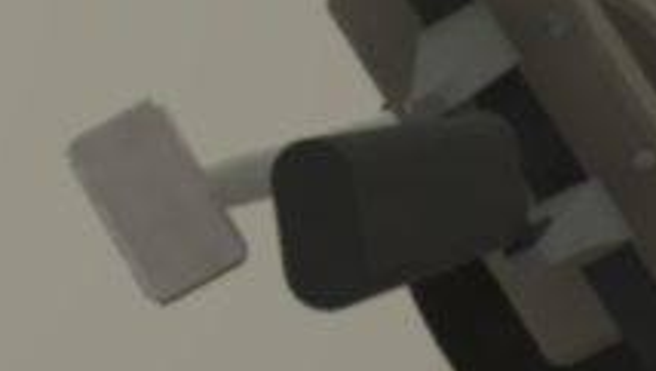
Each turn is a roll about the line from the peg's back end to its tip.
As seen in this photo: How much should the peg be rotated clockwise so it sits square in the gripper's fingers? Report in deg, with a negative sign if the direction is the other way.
-22
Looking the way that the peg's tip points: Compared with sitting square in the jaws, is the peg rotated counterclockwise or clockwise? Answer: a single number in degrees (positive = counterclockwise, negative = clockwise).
22
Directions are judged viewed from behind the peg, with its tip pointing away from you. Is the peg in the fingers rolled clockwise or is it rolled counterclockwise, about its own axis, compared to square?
Counterclockwise
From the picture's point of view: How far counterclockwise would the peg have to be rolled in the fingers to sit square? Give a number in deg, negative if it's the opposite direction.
22
